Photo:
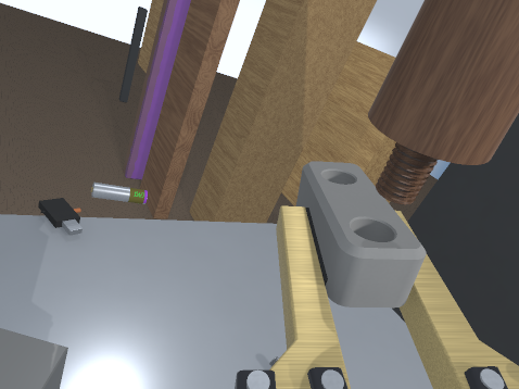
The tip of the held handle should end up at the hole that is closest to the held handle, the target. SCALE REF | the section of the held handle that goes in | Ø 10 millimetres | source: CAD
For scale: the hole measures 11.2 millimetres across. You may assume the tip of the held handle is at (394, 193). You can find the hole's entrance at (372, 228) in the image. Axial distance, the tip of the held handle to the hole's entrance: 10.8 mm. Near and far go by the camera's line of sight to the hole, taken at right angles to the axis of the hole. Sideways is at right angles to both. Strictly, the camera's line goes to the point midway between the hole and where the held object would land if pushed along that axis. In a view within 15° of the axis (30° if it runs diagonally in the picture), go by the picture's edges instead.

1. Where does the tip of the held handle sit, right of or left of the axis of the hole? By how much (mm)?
Right, 2 mm
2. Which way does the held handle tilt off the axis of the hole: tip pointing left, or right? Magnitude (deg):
Left, 9°
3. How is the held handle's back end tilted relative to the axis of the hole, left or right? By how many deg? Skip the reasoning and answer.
Right, 9°
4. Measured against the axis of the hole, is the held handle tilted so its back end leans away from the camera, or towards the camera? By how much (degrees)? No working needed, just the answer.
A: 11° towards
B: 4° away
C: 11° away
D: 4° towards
D
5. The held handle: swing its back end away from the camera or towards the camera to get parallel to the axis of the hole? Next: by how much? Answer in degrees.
Away, 4°
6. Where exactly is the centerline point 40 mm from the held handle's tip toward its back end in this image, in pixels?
(495, 8)
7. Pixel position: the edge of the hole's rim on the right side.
(395, 235)
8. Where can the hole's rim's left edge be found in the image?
(351, 222)
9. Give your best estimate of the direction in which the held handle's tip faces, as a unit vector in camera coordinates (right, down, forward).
[-0.19, 0.76, 0.62]
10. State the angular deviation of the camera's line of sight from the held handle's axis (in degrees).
63°
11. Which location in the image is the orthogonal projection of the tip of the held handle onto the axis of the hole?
(384, 191)
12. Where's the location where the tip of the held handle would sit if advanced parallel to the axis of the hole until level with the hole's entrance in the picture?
(381, 230)
